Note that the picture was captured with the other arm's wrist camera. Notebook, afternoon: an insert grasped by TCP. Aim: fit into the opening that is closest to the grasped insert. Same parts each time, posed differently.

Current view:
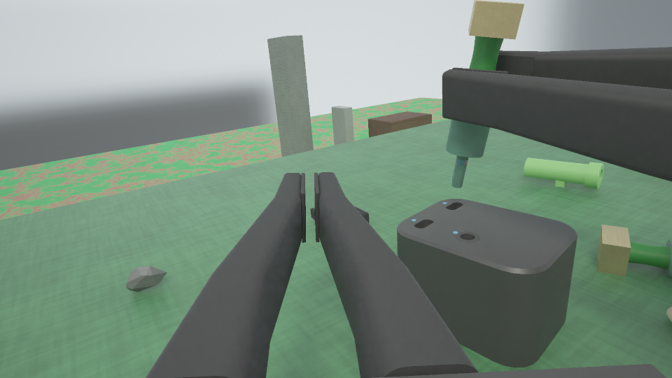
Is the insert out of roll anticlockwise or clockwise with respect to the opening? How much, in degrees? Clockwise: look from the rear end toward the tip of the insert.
Anticlockwise, 30°
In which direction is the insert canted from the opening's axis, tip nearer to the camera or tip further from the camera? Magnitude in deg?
Further, 6°
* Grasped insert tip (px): (456, 183)

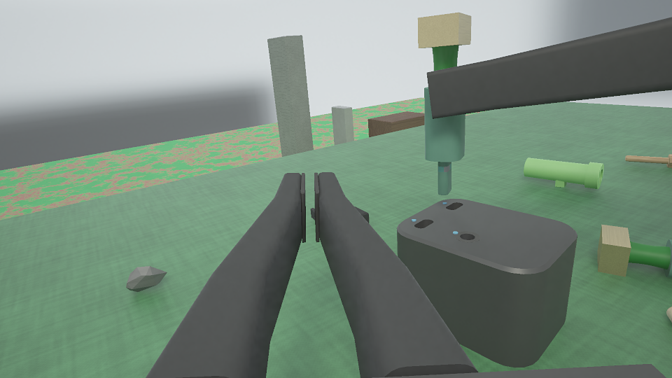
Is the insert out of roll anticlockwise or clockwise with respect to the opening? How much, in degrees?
Anticlockwise, 18°
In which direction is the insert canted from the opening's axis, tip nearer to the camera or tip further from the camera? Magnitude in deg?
Nearer, 1°
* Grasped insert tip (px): (444, 192)

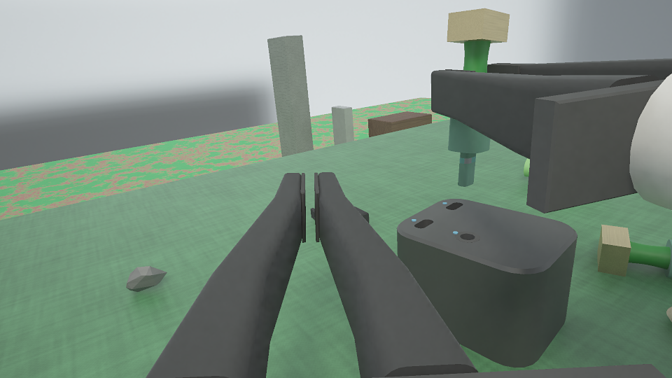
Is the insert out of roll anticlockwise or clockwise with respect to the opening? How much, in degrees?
Anticlockwise, 1°
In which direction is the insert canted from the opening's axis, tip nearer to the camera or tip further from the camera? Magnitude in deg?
Nearer, 4°
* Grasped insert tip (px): (465, 184)

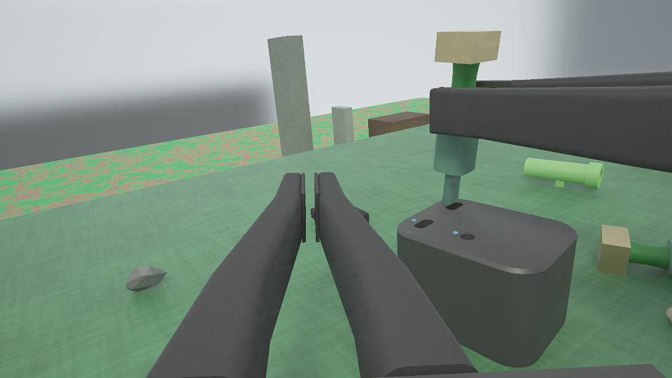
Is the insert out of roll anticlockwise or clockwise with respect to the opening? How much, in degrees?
Anticlockwise, 3°
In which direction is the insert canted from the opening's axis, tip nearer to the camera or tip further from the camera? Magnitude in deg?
Further, 2°
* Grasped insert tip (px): (450, 201)

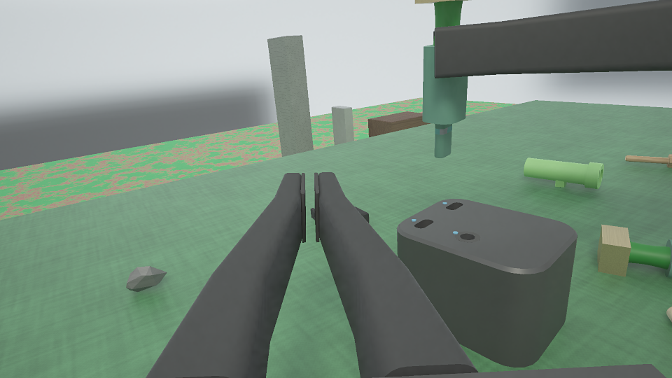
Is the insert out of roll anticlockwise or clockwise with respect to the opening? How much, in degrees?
Anticlockwise, 2°
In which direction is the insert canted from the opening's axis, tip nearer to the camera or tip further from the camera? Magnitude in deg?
Further, 4°
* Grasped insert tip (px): (442, 155)
